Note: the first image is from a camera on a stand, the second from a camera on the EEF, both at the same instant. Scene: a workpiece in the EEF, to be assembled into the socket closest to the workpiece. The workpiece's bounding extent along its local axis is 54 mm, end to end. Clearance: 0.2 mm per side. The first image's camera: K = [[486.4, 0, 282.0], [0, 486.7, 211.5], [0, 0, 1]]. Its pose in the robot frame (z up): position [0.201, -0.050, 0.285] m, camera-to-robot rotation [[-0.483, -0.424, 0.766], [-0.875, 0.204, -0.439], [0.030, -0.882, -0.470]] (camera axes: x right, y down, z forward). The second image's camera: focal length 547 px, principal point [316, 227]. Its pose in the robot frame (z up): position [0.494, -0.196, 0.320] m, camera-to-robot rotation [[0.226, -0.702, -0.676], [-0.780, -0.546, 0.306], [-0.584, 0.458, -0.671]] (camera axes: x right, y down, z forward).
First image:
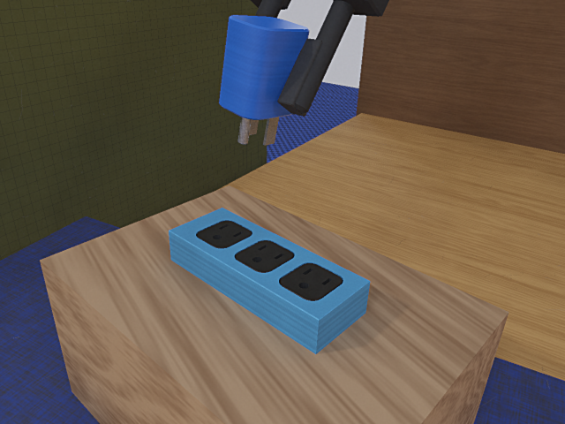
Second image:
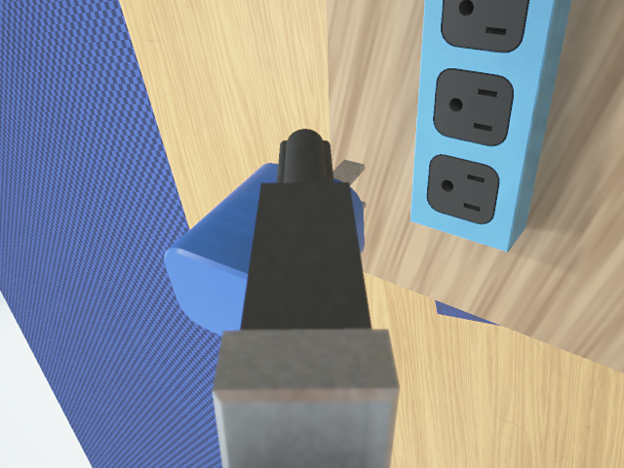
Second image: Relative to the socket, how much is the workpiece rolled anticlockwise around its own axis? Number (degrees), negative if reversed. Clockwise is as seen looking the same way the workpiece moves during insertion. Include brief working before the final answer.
Across its leading end, its midline runs from [315, 172] to [365, 185]
Matched to the socket, that would run from [315, 172] to [365, 184]
So it's rolled about 1° clockwise
Answer: -1

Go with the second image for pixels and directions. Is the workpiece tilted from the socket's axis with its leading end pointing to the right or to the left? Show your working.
Leading end at [339, 178]
50 mm back along its center line: [234, 293]
If it were straight, that would be at [215, 267]
The difference has a component of 16.6 px to the right
At about 3.67 px/mm, that's 16.6 / 3.67 = 4.5 mm
Its rear end leans asin(4.5 / 50) = 5° that way, so its leading end points to the left
Answer: left

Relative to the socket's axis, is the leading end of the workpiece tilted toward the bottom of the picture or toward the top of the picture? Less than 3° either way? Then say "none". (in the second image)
up

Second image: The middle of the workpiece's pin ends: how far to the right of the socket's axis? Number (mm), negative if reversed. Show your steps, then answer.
Leading end at [339, 178], socket at [471, 107]
Gap along the axis ≈ 69.7 mm
Pushed straight in, it lands at [444, 103]
Its miss has a component of 27.1 px to the left
Scale that way ≈ 2.64 px/mm
Offset = 27.1 / 2.64 = 10.3 mm
Answer: -10.3

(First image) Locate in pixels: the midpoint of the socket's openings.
[264, 255]

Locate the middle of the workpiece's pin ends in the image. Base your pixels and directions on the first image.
[251, 141]

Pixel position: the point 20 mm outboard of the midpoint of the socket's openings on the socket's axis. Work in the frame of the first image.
[265, 224]

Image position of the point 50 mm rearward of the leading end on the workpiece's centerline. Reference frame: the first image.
[268, 32]

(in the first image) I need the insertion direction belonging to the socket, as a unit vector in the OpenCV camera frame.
[-0.03, 0.88, 0.47]

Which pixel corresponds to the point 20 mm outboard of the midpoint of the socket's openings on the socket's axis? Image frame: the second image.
[447, 126]

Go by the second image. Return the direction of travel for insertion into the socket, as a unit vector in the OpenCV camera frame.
[0.58, -0.46, 0.67]

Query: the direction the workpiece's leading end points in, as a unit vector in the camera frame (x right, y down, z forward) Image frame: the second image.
[0.50, -0.58, 0.64]

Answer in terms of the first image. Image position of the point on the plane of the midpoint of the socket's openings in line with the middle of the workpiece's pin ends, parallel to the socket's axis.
[251, 262]

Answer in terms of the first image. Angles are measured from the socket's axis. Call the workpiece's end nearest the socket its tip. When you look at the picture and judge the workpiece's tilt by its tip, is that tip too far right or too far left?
The tip is too far left.

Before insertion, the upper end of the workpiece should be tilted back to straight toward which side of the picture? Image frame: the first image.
Left
